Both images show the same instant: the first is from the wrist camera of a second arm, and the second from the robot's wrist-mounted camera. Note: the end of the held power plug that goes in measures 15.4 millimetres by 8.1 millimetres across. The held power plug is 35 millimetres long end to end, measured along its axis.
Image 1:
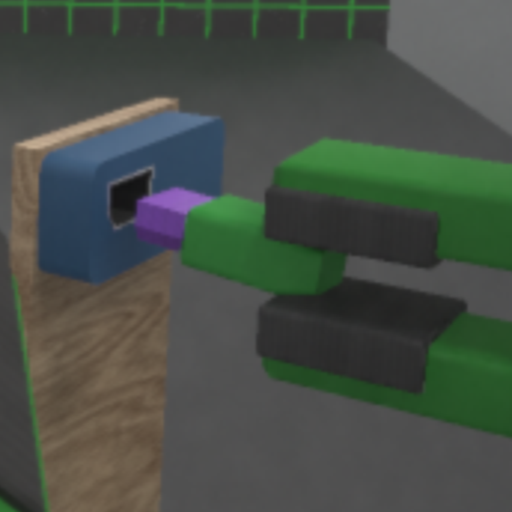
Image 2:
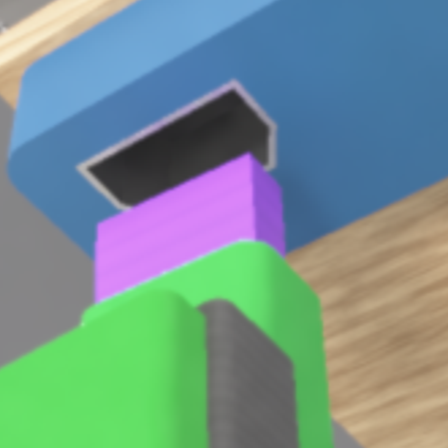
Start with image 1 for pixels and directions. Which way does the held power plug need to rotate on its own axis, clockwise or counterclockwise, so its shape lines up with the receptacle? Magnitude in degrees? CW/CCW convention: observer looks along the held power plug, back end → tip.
counterclockwise, 3.2°
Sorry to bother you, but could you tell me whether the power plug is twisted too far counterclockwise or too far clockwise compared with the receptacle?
Clockwise
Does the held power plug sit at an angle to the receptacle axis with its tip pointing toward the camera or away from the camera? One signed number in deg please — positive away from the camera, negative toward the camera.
-1.8
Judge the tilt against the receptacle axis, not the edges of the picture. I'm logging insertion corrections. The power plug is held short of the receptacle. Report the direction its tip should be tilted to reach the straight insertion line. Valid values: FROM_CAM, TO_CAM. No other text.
FROM_CAM
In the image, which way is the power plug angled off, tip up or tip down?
Tip up
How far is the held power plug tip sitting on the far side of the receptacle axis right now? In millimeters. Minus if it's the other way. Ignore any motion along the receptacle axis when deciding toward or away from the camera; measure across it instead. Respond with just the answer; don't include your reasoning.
+0.5
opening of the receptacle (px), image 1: (130, 198)
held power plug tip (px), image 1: (153, 213)
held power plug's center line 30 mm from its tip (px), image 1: (307, 259)
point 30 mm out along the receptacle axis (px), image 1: (281, 228)
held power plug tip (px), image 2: (198, 214)
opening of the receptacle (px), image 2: (187, 160)
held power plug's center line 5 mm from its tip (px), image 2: (199, 259)
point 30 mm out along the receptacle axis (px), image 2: (172, 429)
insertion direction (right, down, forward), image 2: [0.04, -0.75, 0.66]
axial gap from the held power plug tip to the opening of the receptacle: 5.1 mm
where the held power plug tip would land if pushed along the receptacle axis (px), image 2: (200, 174)
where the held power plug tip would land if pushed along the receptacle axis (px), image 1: (129, 208)
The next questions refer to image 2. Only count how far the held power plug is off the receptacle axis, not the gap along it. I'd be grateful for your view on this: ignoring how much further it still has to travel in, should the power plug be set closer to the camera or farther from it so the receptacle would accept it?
closer
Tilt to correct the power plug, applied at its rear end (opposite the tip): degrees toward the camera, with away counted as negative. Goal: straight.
3.9°
